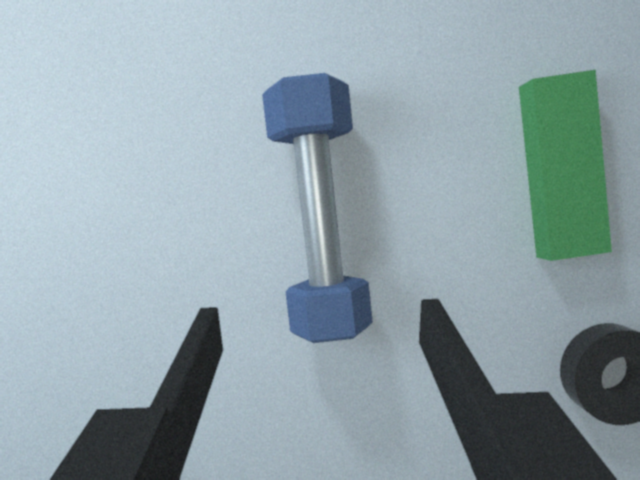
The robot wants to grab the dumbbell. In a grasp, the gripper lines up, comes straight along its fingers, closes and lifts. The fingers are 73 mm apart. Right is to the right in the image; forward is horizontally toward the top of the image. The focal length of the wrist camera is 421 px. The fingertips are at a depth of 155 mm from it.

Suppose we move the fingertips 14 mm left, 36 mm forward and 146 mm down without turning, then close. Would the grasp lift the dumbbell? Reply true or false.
true

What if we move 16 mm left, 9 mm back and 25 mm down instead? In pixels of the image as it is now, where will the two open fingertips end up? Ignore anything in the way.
(197, 332) and (367, 326)

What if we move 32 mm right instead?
(308, 328) and (505, 321)

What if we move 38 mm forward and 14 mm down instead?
(227, 224) and (412, 217)

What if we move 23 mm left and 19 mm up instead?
(136, 346) and (362, 337)

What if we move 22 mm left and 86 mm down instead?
(216, 284) and (344, 280)

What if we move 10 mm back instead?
(221, 355) and (418, 348)

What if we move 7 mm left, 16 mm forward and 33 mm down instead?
(222, 272) and (387, 266)

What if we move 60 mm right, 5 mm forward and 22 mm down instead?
(375, 302) and (548, 295)
